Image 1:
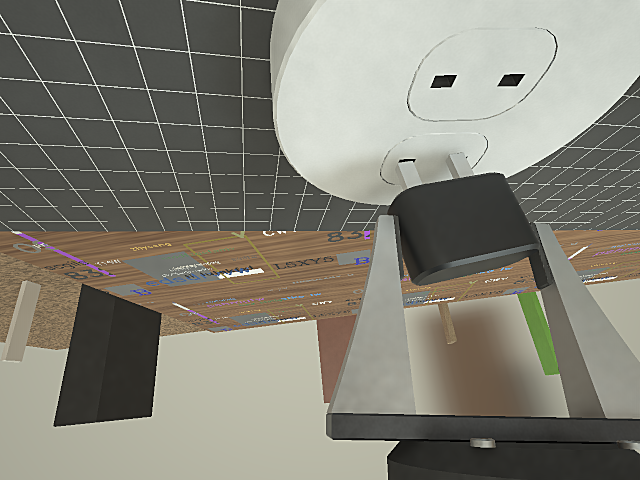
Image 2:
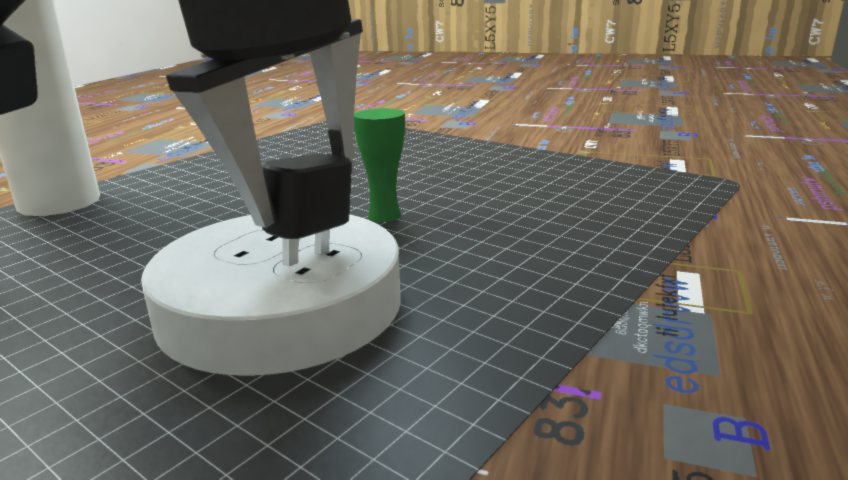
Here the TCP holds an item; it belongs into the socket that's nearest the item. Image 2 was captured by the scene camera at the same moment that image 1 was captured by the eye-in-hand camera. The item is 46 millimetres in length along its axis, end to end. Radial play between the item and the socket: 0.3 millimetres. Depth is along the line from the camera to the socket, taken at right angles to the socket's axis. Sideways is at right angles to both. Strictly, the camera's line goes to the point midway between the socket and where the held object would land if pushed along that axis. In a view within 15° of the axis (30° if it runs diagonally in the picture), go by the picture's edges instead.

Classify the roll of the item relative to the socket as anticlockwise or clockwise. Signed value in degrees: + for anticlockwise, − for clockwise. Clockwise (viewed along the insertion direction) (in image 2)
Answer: -1
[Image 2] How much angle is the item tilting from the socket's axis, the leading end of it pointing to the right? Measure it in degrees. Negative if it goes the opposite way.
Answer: -7
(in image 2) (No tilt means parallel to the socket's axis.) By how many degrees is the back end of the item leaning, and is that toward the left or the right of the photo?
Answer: 7°, toward the right.
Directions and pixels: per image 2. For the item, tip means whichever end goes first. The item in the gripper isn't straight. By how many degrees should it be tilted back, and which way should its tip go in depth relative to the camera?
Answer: 5°, tip away from the camera
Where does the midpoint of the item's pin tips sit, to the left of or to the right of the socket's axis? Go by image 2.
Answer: Left
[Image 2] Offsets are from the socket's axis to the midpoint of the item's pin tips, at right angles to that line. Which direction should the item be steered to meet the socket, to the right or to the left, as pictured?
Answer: It should be steered to the right.
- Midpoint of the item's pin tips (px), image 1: (428,159)
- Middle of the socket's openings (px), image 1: (432,161)
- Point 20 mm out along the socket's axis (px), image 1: (444,203)
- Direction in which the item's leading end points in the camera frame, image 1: [-0.24, -0.90, 0.37]
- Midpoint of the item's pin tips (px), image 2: (306,258)
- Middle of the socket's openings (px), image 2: (318,261)
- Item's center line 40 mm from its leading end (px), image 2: (308,174)
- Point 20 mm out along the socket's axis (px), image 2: (314,222)
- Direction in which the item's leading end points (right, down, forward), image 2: [-0.08, 0.95, 0.30]
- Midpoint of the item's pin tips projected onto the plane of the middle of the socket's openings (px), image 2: (307,262)
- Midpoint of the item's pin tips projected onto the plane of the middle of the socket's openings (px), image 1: (427,155)
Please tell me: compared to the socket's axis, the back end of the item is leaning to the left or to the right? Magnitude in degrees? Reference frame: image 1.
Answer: Right, 6°
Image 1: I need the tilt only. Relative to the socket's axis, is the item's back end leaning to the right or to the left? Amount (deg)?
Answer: Right, 6°
